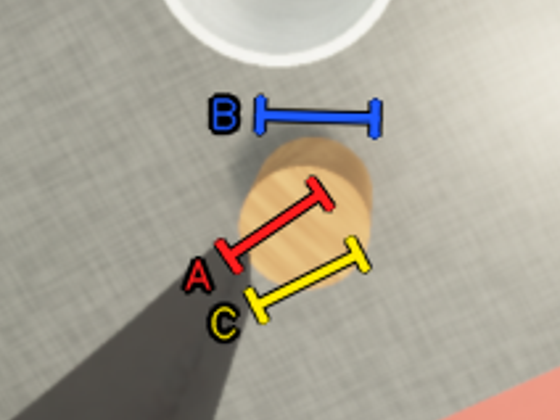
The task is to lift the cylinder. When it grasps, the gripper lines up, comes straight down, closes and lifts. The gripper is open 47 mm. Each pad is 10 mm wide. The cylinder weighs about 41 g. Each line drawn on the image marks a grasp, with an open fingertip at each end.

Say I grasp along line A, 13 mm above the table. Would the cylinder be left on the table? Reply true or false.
true
